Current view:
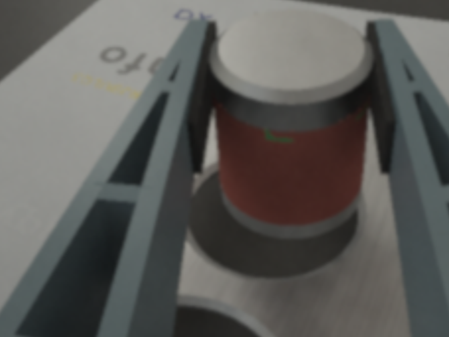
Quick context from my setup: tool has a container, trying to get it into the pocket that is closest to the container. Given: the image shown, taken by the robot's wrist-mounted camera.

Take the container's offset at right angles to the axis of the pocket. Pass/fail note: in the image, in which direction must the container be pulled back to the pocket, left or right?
Left
